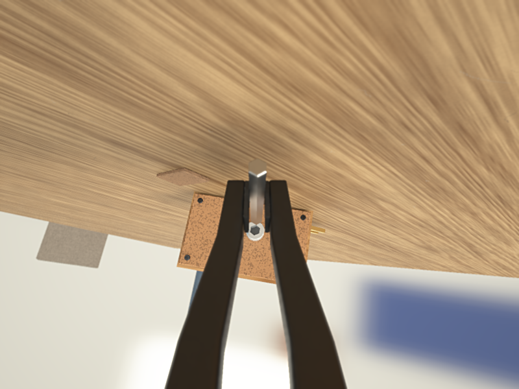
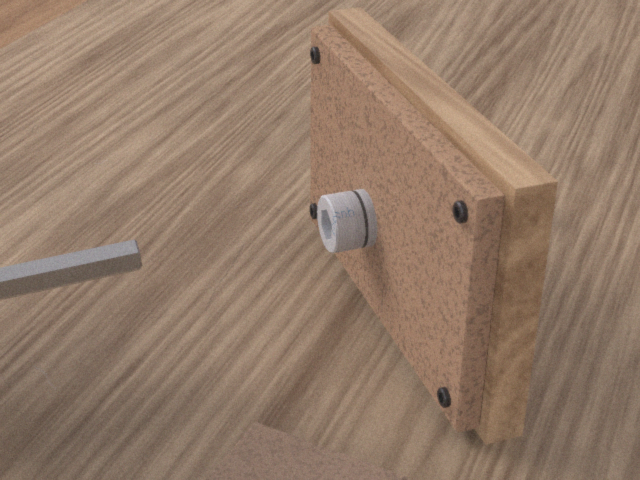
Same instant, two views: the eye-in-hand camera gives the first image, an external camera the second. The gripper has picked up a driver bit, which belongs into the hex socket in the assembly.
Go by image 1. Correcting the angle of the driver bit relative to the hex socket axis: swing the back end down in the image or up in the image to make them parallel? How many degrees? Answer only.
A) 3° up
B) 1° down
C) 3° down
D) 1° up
C
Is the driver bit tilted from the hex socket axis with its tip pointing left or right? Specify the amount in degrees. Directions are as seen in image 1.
1° left
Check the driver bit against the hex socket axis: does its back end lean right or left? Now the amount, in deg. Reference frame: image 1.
1° right
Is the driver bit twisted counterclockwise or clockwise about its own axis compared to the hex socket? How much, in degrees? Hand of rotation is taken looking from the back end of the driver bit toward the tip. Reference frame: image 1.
10° counterclockwise
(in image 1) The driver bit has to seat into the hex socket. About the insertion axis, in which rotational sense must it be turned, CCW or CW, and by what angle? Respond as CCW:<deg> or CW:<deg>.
CW:10
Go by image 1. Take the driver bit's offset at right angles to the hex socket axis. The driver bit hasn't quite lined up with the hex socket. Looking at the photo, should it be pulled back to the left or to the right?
It should be pulled back to the left.
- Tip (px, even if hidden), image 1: (256, 219)
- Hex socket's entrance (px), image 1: (254, 230)
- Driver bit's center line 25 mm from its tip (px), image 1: (256, 207)
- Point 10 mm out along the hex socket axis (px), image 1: (254, 227)
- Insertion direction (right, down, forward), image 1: [0.00, 0.27, 0.96]
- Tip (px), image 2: (139, 254)
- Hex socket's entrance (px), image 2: (326, 224)
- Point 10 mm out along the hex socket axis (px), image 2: (286, 231)
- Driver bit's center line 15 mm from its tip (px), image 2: (72, 268)
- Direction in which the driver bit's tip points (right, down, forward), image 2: [0.94, -0.21, 0.27]
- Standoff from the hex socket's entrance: 44.3 mm
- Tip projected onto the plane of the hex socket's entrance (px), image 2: (324, 222)
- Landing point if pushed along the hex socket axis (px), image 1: (256, 230)
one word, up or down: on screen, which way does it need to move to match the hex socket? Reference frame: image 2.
down
